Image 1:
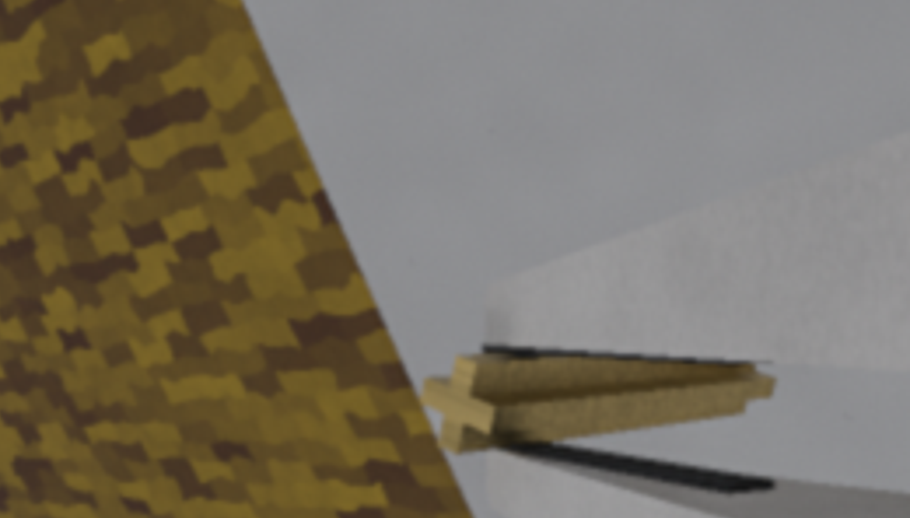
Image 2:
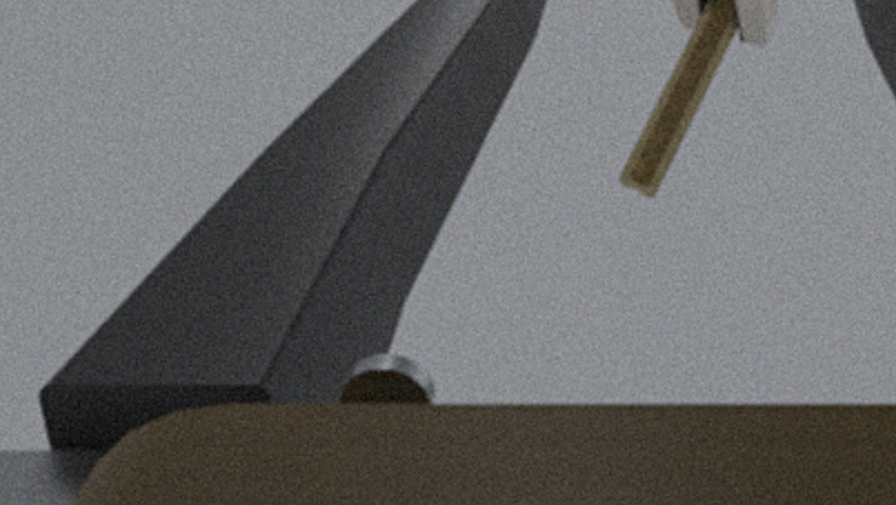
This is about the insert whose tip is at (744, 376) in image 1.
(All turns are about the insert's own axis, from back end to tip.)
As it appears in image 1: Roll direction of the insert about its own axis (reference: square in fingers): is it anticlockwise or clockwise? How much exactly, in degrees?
clockwise, 16.6°
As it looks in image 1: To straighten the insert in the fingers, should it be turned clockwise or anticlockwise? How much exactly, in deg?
anticlockwise, 16.6°
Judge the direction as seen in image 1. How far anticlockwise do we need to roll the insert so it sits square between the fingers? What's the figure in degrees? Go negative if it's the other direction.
16.6
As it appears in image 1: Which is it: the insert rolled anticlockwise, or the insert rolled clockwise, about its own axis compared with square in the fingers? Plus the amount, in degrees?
clockwise, 16.6°
